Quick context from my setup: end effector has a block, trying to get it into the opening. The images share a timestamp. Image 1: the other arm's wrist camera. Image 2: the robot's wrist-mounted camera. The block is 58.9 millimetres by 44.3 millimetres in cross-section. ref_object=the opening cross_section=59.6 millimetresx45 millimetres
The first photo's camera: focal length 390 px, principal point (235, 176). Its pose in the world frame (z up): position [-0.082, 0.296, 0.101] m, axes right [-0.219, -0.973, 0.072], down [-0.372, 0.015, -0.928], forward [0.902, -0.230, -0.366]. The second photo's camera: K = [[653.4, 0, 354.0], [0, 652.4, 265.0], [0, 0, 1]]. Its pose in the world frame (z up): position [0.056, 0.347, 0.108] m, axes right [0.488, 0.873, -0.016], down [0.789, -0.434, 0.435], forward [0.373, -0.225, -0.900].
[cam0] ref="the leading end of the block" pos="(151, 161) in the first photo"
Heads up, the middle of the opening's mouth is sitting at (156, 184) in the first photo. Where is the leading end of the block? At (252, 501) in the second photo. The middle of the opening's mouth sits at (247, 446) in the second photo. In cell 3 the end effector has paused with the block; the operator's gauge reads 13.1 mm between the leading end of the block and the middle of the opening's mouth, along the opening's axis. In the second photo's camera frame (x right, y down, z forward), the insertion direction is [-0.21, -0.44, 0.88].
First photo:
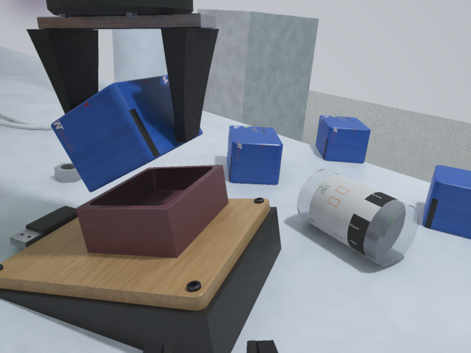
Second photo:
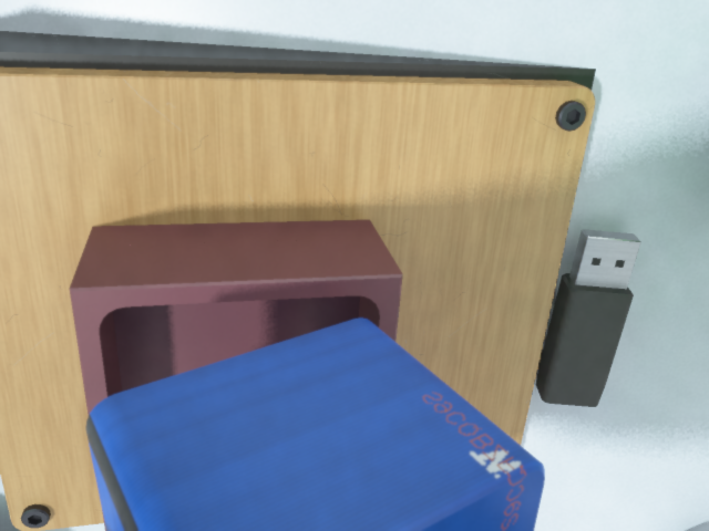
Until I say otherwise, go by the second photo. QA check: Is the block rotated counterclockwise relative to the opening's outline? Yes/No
Yes
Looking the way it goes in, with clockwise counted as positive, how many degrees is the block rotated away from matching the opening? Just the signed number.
-2
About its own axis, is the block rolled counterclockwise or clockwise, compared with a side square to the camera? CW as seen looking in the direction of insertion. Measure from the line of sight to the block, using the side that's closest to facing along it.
Clockwise
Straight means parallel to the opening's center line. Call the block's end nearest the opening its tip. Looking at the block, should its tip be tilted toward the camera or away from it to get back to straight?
away
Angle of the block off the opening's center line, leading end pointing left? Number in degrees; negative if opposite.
21
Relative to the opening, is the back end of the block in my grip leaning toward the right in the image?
Yes
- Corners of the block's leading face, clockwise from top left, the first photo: (88, 193), (149, 161), (204, 133), (154, 159)
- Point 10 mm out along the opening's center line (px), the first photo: (152, 166)
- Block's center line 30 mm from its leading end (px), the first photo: (123, 110)
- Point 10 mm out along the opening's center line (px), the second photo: (251, 487)
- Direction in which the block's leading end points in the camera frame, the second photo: [-0.54, -0.40, 0.74]
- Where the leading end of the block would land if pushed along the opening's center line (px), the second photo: (247, 446)
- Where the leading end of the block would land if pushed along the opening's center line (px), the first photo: (156, 184)
